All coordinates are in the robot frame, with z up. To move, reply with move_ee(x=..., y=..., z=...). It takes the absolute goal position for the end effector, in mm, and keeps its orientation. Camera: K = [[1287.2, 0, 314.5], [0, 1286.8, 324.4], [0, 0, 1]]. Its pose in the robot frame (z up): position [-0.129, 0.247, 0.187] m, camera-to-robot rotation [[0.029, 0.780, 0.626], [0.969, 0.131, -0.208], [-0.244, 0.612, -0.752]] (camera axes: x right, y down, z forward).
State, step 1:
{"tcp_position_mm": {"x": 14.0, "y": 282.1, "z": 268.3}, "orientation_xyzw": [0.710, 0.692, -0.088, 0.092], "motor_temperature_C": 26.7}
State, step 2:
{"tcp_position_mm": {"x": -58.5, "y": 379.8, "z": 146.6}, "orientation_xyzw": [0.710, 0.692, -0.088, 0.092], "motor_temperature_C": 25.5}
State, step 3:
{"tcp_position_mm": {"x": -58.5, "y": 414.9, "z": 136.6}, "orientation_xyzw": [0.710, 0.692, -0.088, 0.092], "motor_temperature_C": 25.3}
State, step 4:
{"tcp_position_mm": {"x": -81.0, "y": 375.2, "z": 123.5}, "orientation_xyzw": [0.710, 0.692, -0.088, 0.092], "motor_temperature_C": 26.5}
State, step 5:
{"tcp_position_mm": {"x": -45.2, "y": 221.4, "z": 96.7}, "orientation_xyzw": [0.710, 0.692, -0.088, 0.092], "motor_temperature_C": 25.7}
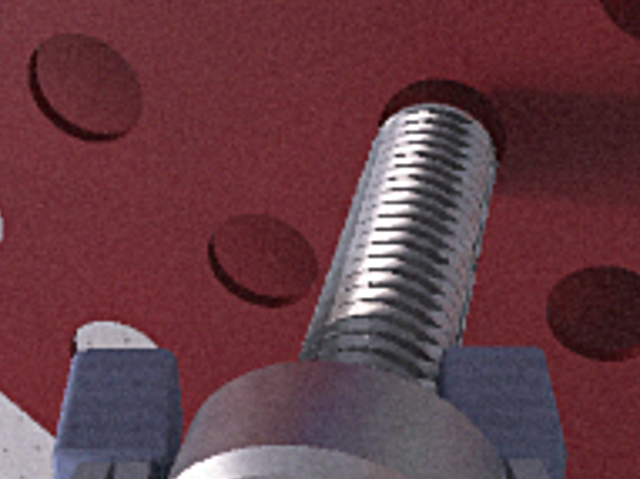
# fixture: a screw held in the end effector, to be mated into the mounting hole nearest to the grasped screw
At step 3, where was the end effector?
{"x": -58.5, "y": 414.9, "z": 136.6}

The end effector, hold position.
move_ee(x=-45.2, y=221.4, z=96.7)

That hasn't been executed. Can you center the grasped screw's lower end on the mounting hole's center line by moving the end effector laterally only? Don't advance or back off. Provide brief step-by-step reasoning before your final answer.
Now at {"x": -45.2, "y": 221.4, "z": 96.7}
Move by {"x": -0.2, "y": 0.1, "z": 0.0}
x: -45.2 - 0.2 = -45.4
y: 221.4 + 0.1 = 221.5
z: 96.7 + 0.0 = 96.7
Answer: move_ee(x=-45.4, y=221.5, z=96.7)
